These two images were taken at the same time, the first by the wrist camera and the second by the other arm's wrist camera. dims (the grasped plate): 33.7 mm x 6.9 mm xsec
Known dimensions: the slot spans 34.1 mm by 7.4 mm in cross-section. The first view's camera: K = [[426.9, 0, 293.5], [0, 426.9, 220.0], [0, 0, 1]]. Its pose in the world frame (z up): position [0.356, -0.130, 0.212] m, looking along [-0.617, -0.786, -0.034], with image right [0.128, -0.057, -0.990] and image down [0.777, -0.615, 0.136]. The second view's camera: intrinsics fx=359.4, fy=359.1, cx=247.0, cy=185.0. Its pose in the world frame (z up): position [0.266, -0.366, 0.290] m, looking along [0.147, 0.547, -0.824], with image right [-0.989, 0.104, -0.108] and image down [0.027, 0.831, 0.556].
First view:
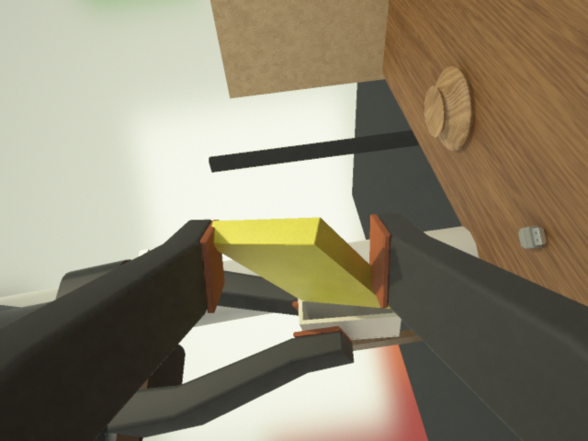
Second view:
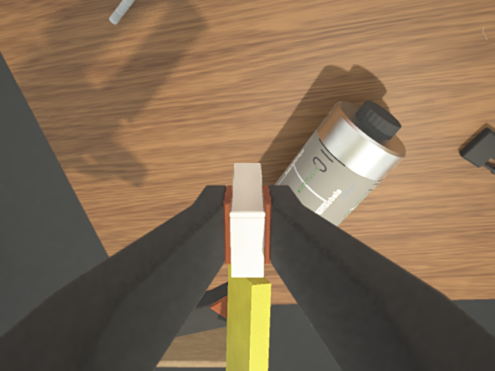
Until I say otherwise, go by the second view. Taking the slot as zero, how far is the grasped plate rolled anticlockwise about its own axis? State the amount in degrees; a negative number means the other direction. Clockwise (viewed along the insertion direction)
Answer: -16
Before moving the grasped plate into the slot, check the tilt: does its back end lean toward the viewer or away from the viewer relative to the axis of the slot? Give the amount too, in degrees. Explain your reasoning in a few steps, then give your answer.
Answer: Tip at x=247, y=267
30 mm back along its center line: x=245, y=340
If it were straight, that would be at x=247, y=323
The difference has a component of 20.3 px toward the viewer
At about 1.97 px/mm, that's 20.3 / 1.97 = 10.3 mm
Its back end leans asin(10.3 / 30) = 20° that way, so its tip points away from the viewer
So: 20 degrees toward
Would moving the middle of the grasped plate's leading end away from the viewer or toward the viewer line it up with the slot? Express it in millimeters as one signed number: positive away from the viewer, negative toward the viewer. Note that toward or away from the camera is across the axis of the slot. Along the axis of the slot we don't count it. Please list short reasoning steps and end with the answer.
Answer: The second view: tip at x=247, y=267, slot at x=247, y=243
The first view: tip at x=346, y=295, slot at x=348, y=306
Let g be the gap along the axis, d the offset away from the second view's camera, and s the offset to the right in the second view
s ≈ 0.0 mm
In the second view it looks 9.2 mm out along the axis: 0.81 g - 0.59 d = 9.2
In the first view it looks 0.1 mm across the axis (right is positive): 1.0 d + 0.07 s = 0.1
Solving: g = 11.4 mm, d = 0.1 mm
So: -0.1
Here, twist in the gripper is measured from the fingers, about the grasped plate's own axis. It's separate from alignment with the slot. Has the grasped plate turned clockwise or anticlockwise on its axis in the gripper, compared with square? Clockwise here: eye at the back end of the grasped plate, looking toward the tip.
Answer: clockwise
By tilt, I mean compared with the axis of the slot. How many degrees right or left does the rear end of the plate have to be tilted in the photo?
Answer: 2° right.
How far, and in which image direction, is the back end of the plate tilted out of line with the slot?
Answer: 2° to the left
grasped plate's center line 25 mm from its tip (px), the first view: x=312, y=270
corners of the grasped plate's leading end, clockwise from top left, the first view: x=306, y=282, x=394, y=288, x=392, y=309, x=302, y=301
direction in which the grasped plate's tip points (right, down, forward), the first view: [0.50, 0.43, 0.76]
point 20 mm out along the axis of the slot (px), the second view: x=247, y=284
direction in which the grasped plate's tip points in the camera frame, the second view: [0.03, -0.99, -0.12]
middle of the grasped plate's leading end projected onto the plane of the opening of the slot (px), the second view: x=247, y=243
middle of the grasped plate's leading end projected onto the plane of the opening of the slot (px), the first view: x=348, y=306
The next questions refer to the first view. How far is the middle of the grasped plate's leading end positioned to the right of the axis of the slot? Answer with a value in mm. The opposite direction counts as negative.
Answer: 0.1
